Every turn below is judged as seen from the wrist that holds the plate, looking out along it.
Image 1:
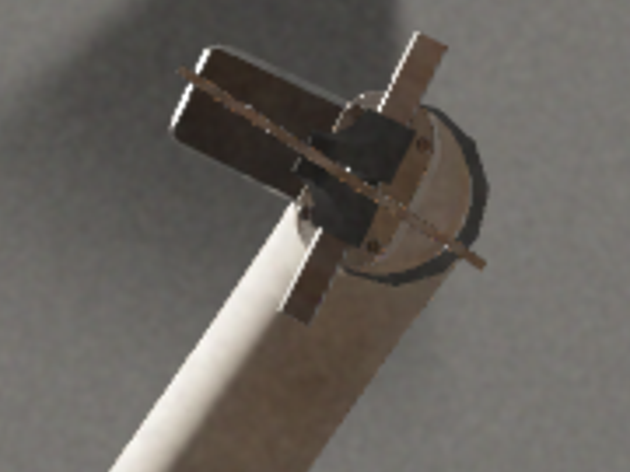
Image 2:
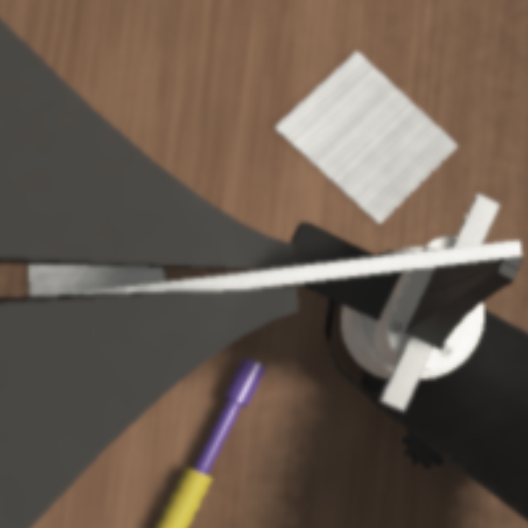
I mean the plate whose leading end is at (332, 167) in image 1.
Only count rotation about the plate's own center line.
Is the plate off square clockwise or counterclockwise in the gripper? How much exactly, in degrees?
counterclockwise, 7°
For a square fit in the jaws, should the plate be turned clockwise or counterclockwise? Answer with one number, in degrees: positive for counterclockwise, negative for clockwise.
-7
